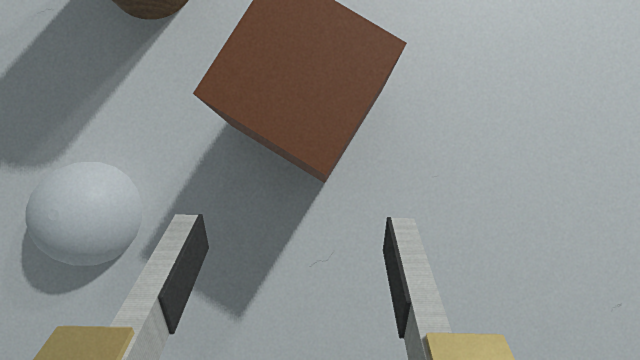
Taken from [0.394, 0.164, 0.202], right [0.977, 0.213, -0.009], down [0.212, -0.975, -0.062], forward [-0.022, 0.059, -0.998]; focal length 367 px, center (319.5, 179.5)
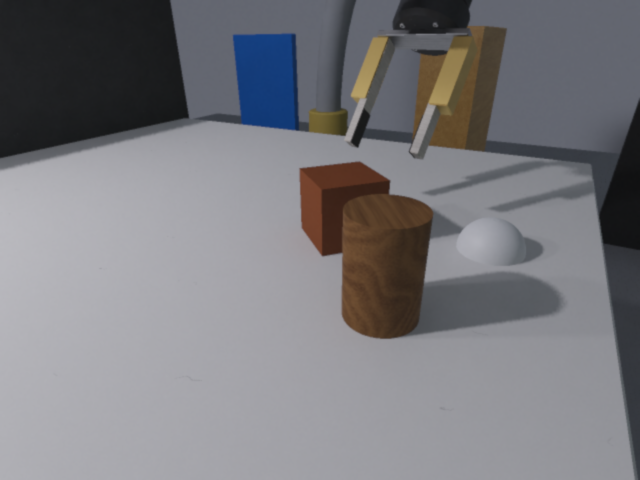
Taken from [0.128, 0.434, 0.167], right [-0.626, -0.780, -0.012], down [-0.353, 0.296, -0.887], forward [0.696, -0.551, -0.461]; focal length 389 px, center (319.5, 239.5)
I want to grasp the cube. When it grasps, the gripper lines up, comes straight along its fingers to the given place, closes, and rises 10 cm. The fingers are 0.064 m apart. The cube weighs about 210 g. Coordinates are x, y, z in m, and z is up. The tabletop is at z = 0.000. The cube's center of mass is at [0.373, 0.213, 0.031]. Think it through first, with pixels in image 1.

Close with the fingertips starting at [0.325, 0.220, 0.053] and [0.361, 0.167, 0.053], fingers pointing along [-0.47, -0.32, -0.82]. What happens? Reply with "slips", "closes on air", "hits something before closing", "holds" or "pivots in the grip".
Open fingertips: [192, 37] and [247, 178]
Their height above the table: 0.053 m
Way in: clear.
The fingers overlap it by 0.016 m from their tips.
They meet a corner or a slope.
That's too steep for friction to hold.
Answer: slips
